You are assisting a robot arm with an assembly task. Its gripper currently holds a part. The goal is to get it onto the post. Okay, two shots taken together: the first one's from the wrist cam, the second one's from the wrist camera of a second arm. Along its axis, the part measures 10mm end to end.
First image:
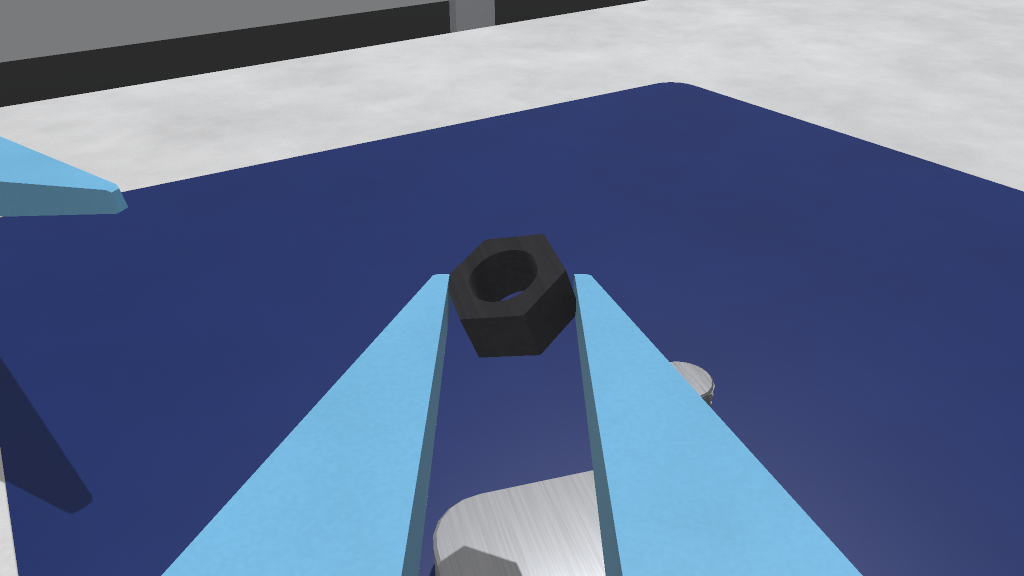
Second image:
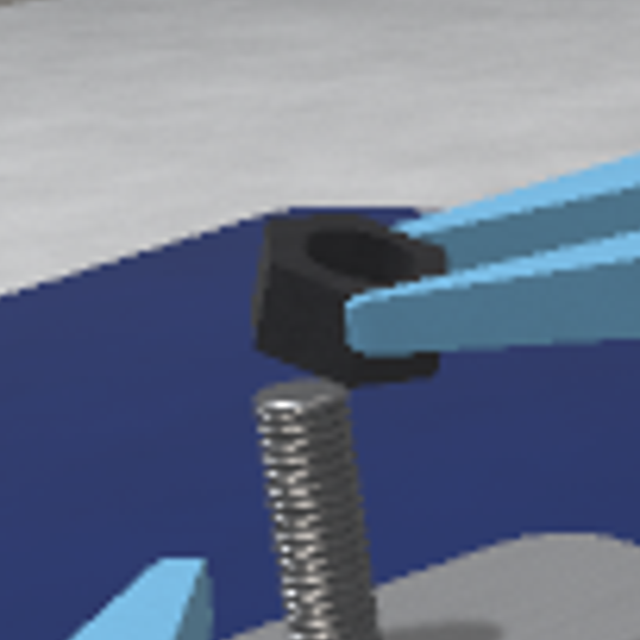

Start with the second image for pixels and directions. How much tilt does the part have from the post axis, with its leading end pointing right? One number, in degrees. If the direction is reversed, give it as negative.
-17
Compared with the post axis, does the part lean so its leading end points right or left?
left
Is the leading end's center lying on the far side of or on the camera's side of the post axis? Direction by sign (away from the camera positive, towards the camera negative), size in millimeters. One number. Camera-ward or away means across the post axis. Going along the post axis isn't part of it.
-29.2
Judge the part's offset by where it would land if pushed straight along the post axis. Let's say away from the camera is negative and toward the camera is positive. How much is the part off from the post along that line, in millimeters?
+29.2 mm
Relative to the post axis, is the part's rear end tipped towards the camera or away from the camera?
towards
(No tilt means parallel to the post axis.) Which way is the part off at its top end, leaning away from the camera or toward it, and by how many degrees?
Toward the camera, 14°
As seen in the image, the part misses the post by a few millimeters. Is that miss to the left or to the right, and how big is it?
To the right, 5.5 mm
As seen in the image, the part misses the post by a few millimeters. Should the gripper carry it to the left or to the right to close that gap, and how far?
To the left, 5.5 mm
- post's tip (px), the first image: x=681, y=378
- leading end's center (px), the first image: x=520, y=315
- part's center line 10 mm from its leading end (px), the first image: x=503, y=275
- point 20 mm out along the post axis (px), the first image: x=694, y=284
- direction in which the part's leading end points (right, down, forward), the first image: [0.30, 0.69, 0.66]
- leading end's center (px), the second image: x=342, y=341
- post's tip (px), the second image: x=300, y=391
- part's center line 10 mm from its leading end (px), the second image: x=359, y=256
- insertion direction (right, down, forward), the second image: [0.09, 0.93, 0.35]
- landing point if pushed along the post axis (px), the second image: x=356, y=452
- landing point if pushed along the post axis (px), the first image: x=520, y=371
